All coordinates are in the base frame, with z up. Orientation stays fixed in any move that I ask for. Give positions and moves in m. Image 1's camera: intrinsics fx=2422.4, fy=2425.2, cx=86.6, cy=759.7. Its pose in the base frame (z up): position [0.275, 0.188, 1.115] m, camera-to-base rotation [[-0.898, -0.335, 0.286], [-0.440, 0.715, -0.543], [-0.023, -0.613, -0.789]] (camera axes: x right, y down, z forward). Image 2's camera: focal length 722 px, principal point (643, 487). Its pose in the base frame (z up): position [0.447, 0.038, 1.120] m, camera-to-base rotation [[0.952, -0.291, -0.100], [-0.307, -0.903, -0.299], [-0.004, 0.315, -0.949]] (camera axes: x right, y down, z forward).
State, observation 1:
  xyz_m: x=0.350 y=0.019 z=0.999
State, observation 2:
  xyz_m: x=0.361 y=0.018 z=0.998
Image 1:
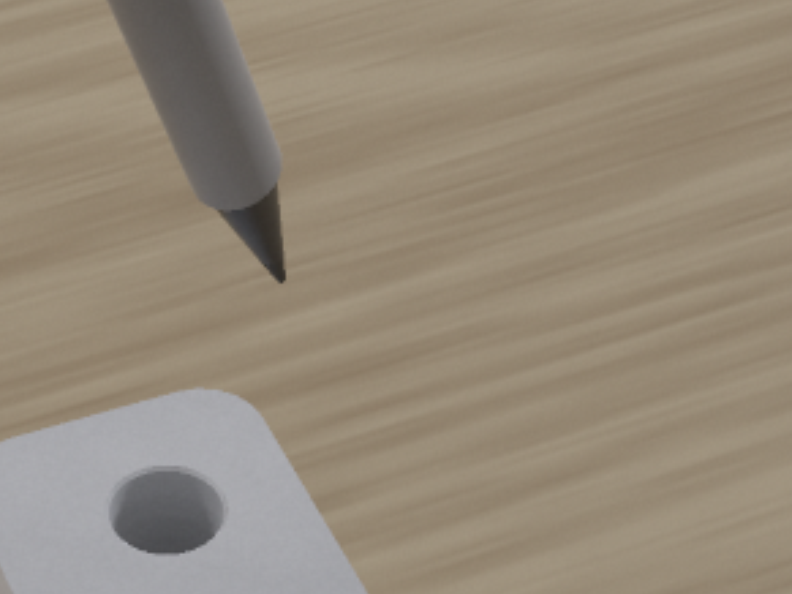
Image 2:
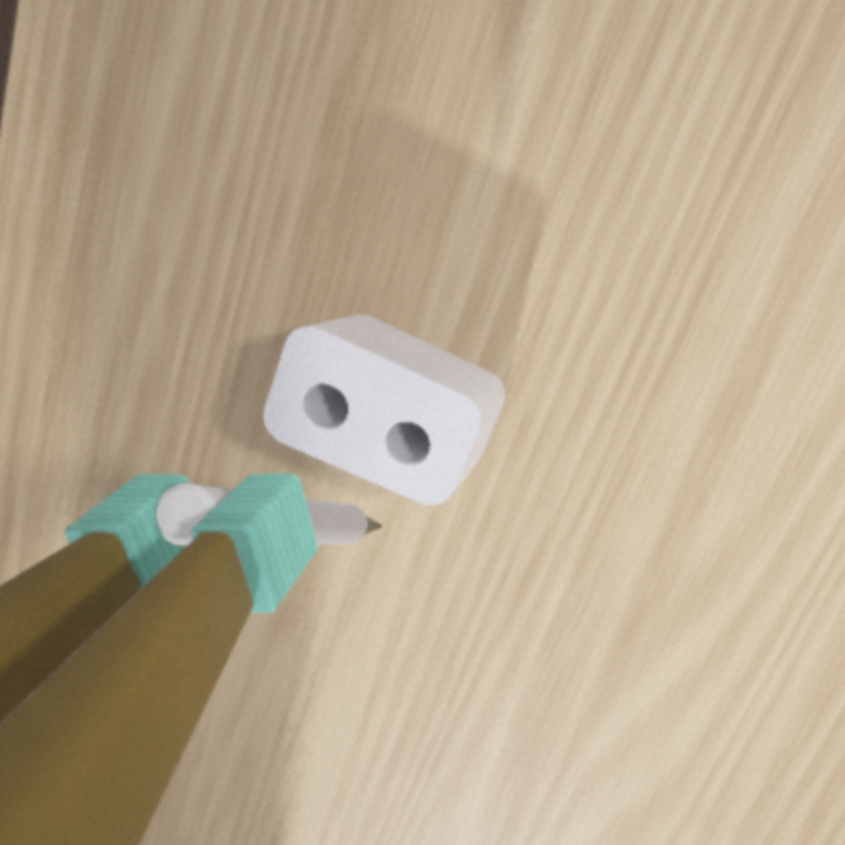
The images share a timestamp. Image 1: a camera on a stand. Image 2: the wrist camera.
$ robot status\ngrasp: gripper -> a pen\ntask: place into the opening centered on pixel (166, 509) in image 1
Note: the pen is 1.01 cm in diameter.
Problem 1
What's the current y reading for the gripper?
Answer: 0.018 m
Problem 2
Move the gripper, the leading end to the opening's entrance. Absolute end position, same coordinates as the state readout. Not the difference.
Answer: x=0.368 y=0.034 z=0.973
